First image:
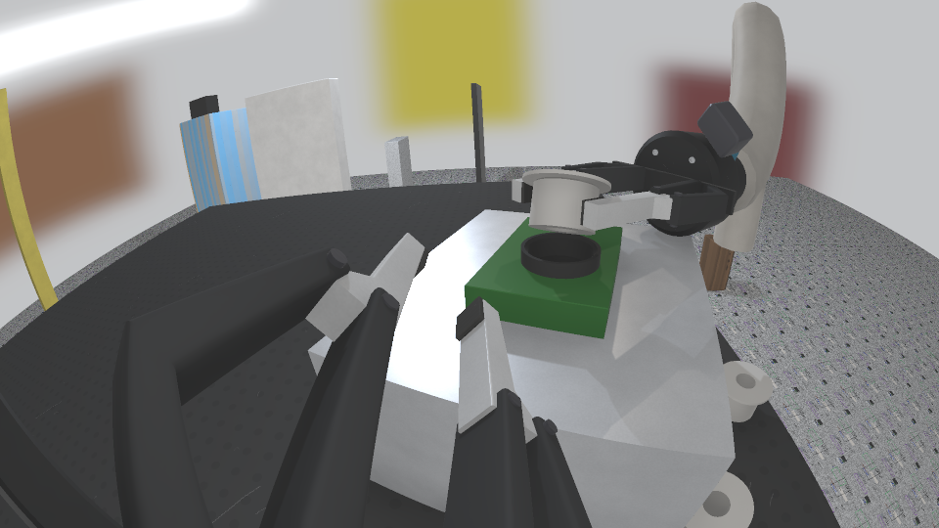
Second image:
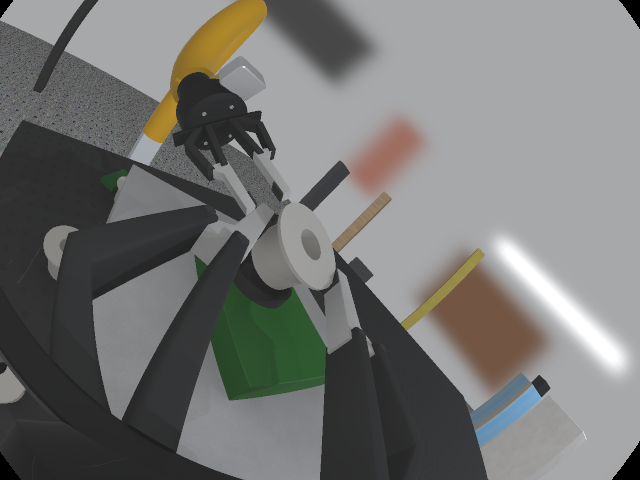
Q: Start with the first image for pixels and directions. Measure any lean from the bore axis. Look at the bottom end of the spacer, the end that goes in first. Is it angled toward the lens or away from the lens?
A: toward

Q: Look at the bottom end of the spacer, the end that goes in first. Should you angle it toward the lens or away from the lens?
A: away

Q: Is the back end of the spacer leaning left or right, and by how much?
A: Right, 4.5°
